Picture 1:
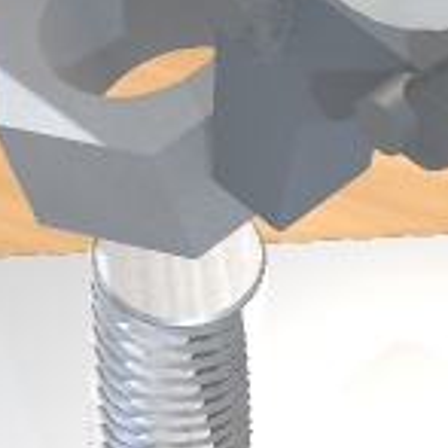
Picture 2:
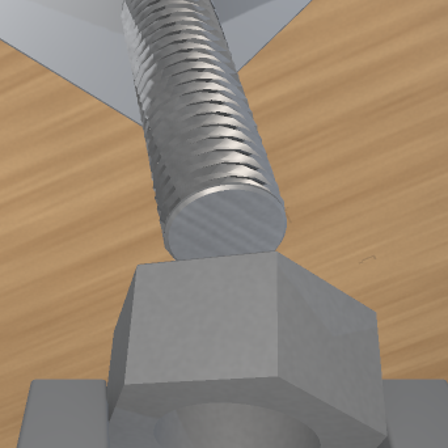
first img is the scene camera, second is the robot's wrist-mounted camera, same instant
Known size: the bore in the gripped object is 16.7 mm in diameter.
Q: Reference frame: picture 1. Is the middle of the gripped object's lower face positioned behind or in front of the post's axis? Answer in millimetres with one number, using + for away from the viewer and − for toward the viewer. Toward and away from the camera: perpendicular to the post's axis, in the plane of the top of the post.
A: +2
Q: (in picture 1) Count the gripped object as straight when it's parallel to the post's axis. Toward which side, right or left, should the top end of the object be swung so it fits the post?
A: right
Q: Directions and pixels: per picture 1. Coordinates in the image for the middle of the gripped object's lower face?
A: [182, 124]
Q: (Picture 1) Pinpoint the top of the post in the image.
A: [178, 252]
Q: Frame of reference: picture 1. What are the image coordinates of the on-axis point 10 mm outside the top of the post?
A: [182, 179]
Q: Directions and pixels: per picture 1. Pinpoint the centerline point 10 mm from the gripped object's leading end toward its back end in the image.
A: [150, 45]
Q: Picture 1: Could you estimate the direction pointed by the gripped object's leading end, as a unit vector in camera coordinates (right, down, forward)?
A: [0.27, 0.52, 0.81]
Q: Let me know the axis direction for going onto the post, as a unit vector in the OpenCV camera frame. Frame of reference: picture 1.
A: [-0.01, 0.54, 0.84]
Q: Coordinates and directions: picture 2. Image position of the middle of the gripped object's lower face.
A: [238, 320]
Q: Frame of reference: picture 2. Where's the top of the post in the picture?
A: [226, 233]
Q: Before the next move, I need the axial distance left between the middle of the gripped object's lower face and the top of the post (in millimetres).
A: 15 mm
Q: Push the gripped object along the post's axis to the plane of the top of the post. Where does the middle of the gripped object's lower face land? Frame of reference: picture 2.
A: [214, 226]
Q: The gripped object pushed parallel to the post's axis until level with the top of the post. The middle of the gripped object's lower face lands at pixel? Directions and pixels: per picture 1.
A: [177, 234]
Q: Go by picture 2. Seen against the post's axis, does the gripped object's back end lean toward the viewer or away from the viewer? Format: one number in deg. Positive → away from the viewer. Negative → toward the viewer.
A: +8
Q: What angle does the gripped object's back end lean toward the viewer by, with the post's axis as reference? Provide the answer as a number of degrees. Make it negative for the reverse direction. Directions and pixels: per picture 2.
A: -8
